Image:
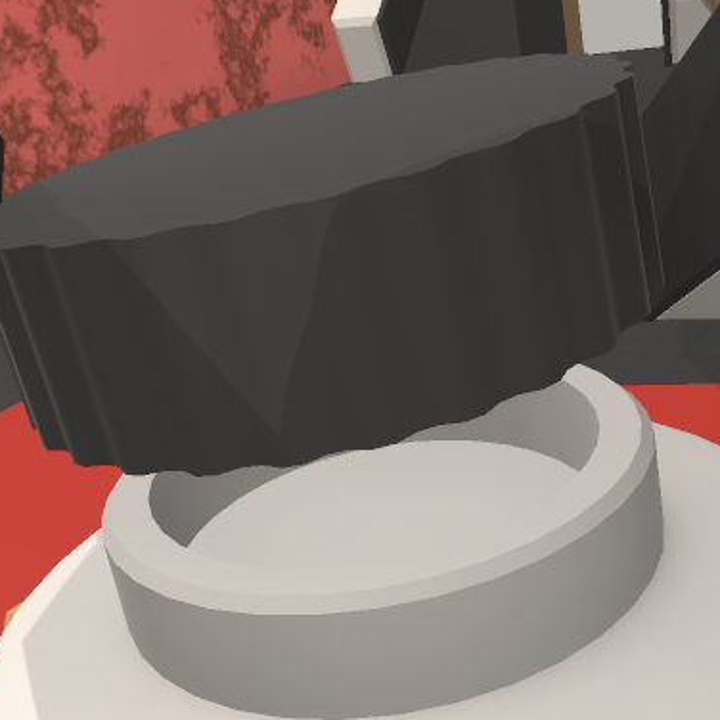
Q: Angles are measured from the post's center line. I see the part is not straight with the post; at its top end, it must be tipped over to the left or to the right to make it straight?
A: It must be tipped to the right.
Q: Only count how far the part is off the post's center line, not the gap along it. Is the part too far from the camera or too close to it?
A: Too far from the camera, by 1.3 mm.
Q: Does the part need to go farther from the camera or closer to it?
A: Closer to the camera, by 1.3 mm.
